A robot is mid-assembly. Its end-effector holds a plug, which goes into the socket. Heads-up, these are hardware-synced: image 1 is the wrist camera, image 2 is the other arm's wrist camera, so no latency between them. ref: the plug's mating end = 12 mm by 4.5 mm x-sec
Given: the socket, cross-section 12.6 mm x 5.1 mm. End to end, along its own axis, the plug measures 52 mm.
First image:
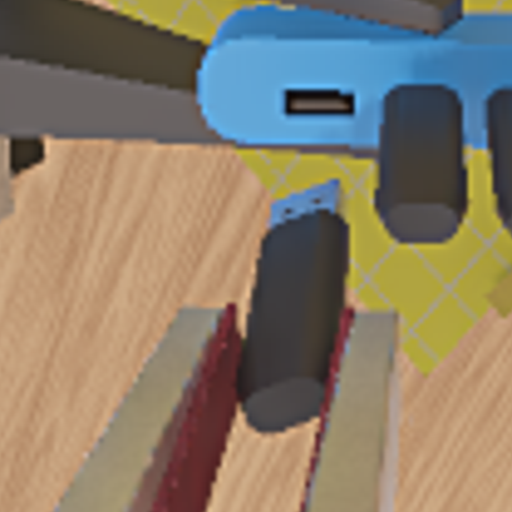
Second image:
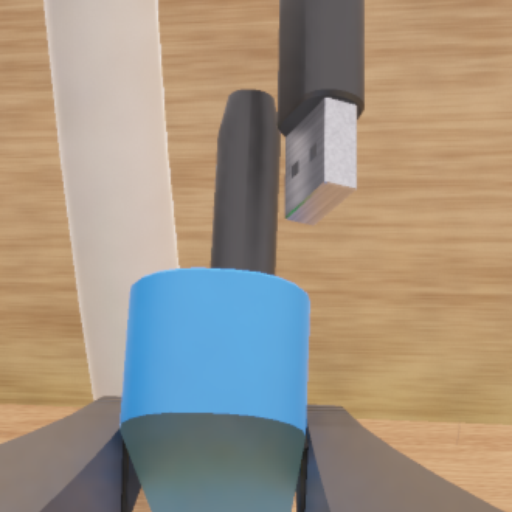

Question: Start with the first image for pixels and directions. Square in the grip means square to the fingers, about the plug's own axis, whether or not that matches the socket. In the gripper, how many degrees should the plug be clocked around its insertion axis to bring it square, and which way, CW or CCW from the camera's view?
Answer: 21° CW
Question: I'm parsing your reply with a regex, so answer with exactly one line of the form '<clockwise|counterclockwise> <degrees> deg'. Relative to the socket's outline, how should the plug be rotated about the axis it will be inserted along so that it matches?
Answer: clockwise 23 deg
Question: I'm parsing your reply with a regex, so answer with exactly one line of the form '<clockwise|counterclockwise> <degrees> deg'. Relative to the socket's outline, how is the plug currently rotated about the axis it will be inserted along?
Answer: counterclockwise 23 deg
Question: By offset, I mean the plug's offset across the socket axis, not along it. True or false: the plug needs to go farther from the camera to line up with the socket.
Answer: False
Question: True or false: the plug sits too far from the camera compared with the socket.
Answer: True
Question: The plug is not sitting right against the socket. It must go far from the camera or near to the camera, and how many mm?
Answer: Near to the camera, by 9.4 mm.
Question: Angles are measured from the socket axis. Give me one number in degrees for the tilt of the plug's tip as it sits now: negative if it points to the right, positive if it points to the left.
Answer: +2°
